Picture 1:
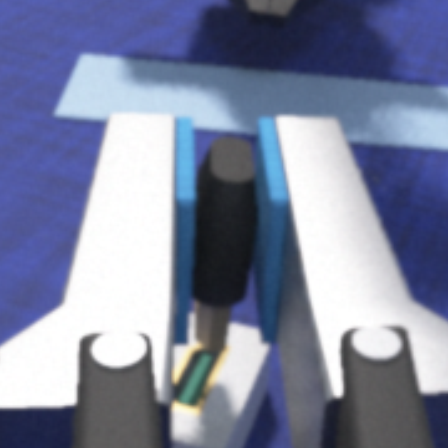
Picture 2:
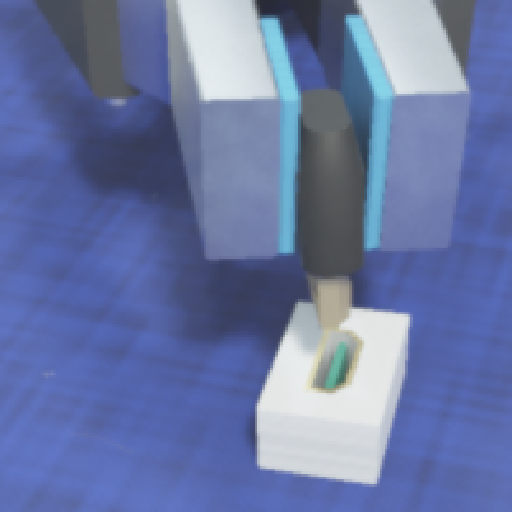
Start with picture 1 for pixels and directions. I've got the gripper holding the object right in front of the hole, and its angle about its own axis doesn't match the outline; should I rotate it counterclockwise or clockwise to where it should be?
Rotate it 20.2° clockwise.
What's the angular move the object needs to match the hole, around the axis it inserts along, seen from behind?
20.2 degrees clockwise
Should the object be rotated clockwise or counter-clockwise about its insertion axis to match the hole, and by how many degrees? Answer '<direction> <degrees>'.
clockwise 20.2
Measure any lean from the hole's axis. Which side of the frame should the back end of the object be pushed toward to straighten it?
Left
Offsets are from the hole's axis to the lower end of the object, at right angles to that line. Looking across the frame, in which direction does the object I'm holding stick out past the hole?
To the right.
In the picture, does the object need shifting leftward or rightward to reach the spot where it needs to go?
It needs shifting leftward.
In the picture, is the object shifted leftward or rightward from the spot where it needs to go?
It's shifted rightward.
